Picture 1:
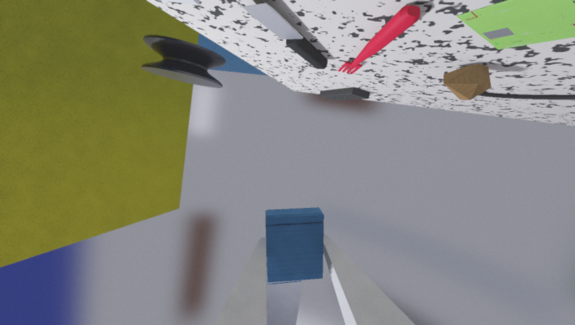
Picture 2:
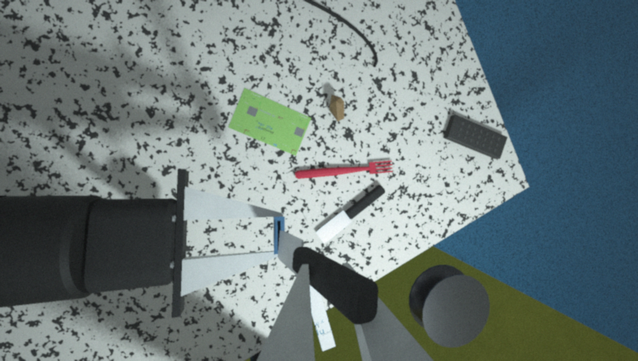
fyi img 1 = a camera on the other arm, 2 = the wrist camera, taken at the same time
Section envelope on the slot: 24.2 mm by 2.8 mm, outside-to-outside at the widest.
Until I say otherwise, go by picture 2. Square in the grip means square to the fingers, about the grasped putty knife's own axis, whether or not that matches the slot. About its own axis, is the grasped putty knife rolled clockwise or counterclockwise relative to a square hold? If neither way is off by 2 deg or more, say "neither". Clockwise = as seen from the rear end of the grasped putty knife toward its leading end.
Clockwise
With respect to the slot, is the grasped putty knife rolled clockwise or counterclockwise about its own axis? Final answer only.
Clockwise
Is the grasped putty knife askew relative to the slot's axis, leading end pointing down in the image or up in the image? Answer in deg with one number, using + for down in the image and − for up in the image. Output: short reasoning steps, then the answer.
Leading end at (279, 243)
50 mm back along its center line: (299, 257)
If it were straight, that would be at (280, 252)
The difference has a component of 5.7 px down in the image
At about 1.64 px/mm, that's 5.7 / 1.64 = 3.5 mm
Its rear end leans asin(3.5 / 50) = 4° that way, so its leading end points up in the image
Answer: -4
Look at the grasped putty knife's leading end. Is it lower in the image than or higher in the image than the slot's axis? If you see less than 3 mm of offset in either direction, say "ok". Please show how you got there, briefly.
Leading end at (279, 243), slot at (279, 235)
Gap along the axis ≈ 4.5 mm
Pushed straight in, it lands at (279, 243)
Its miss has a component of 7.8 px down in the image
Scale that way ≈ 1.22 px/mm
Offset = 7.8 / 1.22 = 6.4 mm
Answer: Lower
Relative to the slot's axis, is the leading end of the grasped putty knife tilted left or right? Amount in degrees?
14 deg left
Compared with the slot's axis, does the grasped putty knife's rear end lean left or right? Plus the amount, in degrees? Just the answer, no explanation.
14 deg right
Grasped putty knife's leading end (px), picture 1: (283, 282)
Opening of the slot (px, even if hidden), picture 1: (294, 274)
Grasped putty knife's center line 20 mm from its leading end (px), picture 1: (280, 305)
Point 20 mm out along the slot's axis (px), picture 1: (294, 304)
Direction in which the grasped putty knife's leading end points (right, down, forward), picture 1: [0.09, -0.91, -0.41]
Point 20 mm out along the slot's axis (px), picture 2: (279, 237)
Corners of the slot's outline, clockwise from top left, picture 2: (277, 220), (280, 220), (281, 249), (277, 250)
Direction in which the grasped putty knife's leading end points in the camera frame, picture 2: [-0.40, 0.06, 0.91]
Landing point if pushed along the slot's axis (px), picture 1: (283, 275)
